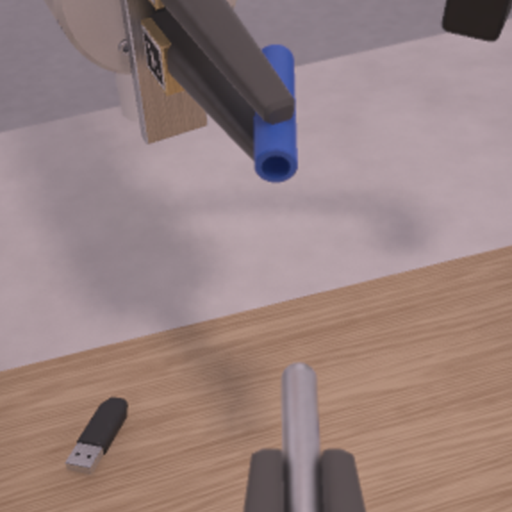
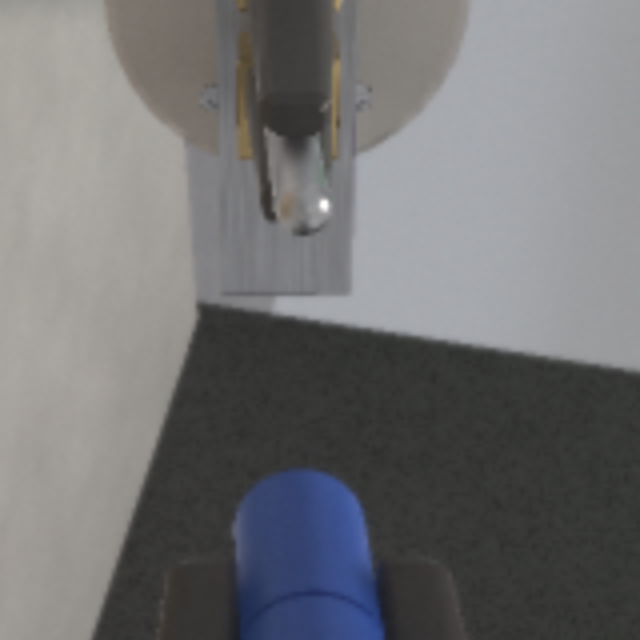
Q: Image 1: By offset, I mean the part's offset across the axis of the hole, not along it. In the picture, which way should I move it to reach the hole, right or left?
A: left

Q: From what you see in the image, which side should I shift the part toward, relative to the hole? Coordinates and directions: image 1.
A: The left

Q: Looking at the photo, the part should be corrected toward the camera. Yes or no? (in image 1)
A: No

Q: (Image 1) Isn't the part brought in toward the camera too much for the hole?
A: Yes
